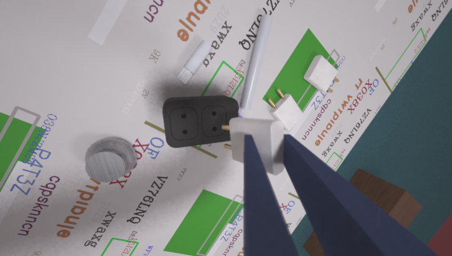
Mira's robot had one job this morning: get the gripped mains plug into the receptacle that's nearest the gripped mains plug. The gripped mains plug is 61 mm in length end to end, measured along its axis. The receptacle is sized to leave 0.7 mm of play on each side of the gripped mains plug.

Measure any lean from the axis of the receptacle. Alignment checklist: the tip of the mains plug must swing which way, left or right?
right
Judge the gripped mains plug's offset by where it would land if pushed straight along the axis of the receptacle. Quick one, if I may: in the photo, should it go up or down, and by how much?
Up, 4.6 mm
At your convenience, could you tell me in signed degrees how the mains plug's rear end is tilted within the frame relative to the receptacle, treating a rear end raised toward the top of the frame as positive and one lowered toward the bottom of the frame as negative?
+8.2°
